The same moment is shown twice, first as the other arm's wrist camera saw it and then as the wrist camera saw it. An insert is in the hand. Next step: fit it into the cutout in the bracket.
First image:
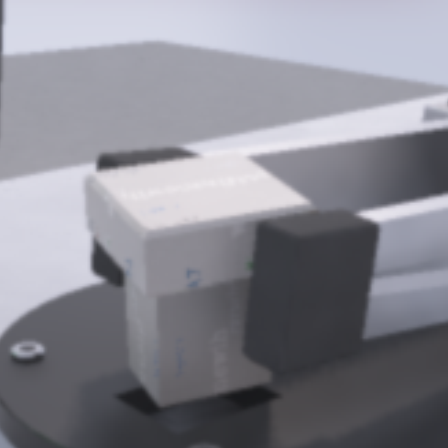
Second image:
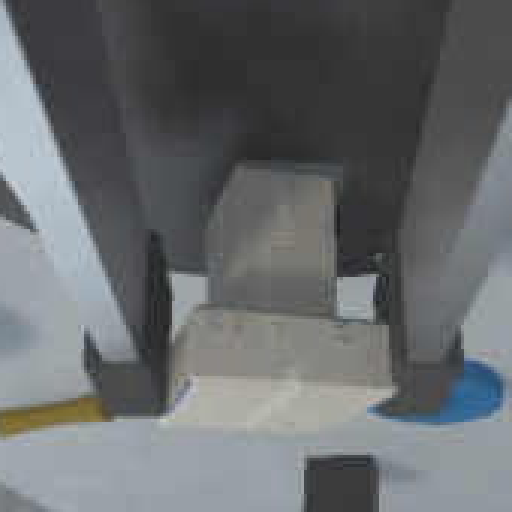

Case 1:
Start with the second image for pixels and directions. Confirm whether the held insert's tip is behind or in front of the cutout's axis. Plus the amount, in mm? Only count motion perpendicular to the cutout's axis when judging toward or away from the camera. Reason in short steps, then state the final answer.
The second image: tip at [266, 201], cutout at [288, 202]
The first image: tip at [199, 374], cutout at [198, 396]
Let g be the gap along the axis, d the offset away from the second image's camera, and s the offset to the right in the second image
s ≈ -3.9 mm
In the second image it looks 0.1 mm out along the axis: 0.84 g + 0.54 d + 0.01 s = 0.1
In the first image it looks 4.1 mm out along the axis: 0.91 g - 0.26 d - 0.33 s = 4.1
Solving: g = 2.2 mm, d = -3.2 mm
=> 3.2 mm in front
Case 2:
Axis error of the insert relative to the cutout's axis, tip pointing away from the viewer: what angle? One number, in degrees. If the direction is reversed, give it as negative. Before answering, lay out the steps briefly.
Tip at [266, 201]
30 mm back along its center line: [267, 369]
If it were straight, that would be at [256, 363]
The difference has a component of 6.7 px away from the viewer
At about 2.31 px/mm, that's 6.7 / 2.31 = 2.9 mm
Its tail end leans asin(2.9 / 30) = 6° that way, so its tip points toward the viewer
=> -6
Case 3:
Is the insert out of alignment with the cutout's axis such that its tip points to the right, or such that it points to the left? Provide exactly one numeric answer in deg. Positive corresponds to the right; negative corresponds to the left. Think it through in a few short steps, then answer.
Tip at [266, 201]
30 mm back along its center line: [267, 369]
If it were straight, that would be at [256, 363]
The difference has a component of 11.9 px to the right
At about 6.36 px/mm, that's 11.9 / 6.36 = 1.9 mm
Its tail end leans asin(1.9 / 30) = 4° that way, so its tip points to the left
=> -4
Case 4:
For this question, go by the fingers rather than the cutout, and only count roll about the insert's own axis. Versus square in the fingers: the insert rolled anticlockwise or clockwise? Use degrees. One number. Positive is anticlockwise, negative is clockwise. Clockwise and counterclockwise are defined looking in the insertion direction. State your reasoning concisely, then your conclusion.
Across its tip, its midline runs from [220, 196] to [310, 207]
Square in the fingers, that would run from [219, 202] to [313, 201]
So it's rolled about 16° clockwise
=> -16
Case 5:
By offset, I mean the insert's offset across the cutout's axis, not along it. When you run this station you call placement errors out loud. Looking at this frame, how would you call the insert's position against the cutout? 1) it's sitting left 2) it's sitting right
1
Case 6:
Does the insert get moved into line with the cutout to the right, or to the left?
right
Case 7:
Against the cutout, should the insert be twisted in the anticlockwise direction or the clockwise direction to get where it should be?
anticlockwise
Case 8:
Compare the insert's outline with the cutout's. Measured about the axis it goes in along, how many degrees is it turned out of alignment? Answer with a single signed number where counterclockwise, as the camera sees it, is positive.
-16 degrees
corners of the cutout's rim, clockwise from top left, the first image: [112, 395], [217, 363], [283, 396], [177, 433]
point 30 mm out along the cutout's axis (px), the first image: [202, 239]
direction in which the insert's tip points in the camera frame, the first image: [0.00, 0.89, 0.46]
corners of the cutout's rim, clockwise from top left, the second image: [231, 159], [349, 165], [338, 240], [236, 235]
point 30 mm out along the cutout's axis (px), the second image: [280, 359]
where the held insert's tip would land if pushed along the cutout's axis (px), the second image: [266, 191]
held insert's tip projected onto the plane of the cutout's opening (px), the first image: [199, 384]
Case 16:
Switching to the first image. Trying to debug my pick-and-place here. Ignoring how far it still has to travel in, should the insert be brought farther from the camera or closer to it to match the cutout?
Closer
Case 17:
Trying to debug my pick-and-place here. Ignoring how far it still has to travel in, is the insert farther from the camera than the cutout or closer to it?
Farther
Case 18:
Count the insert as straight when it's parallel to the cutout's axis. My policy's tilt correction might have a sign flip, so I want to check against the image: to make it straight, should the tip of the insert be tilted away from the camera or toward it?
The tip should be tilted toward the camera.
